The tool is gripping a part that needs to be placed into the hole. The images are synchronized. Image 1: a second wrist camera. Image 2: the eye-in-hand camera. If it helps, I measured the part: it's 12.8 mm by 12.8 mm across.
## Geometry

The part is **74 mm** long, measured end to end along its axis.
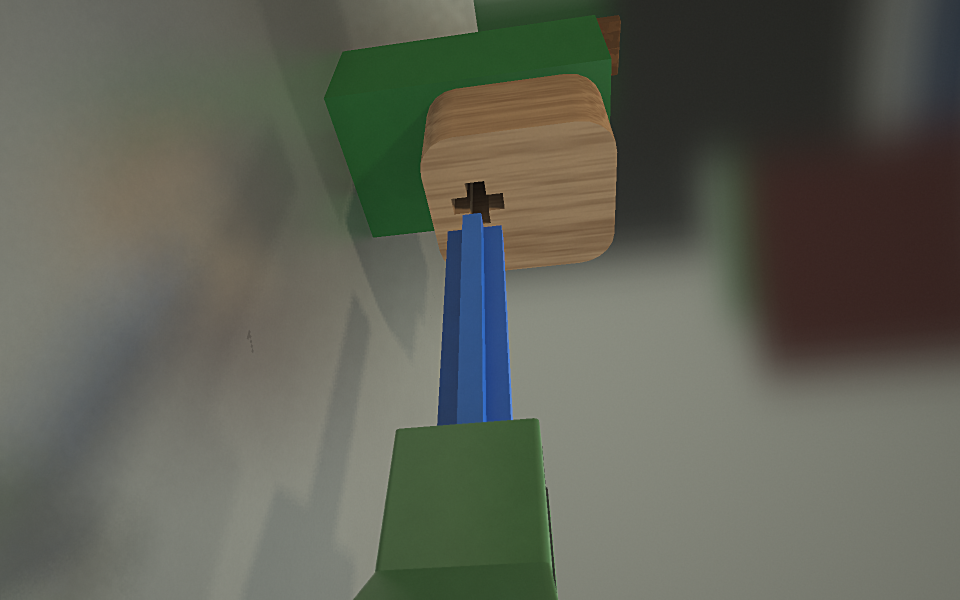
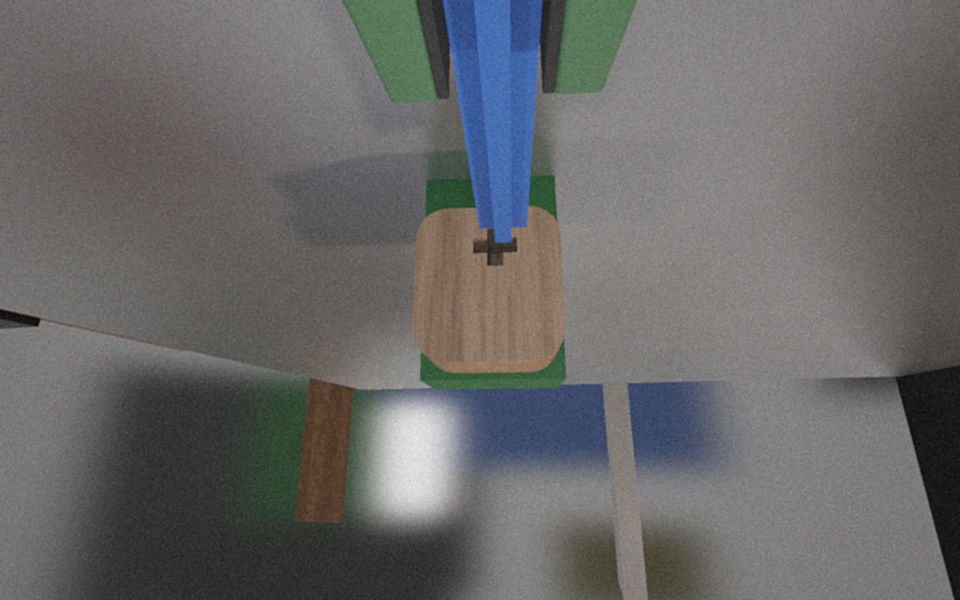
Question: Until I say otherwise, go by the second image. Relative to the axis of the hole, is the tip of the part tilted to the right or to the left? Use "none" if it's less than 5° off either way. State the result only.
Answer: none
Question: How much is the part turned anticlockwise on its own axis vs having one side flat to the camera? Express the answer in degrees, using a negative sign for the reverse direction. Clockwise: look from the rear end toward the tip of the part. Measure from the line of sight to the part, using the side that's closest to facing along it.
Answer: -1
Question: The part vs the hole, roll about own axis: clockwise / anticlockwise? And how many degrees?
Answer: 0°
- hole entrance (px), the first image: x=478, y=203
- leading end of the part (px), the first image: x=475, y=233
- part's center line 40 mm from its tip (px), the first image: x=475, y=366
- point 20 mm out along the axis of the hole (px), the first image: x=477, y=254
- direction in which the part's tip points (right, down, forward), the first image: [0.00, -0.72, 0.70]
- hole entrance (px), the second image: x=495, y=245
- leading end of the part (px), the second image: x=503, y=221
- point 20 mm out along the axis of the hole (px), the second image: x=492, y=214
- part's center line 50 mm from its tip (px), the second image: x=497, y=90
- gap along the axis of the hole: 1.54 cm
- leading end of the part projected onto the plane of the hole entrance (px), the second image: x=503, y=244
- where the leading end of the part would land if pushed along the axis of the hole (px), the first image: x=476, y=195
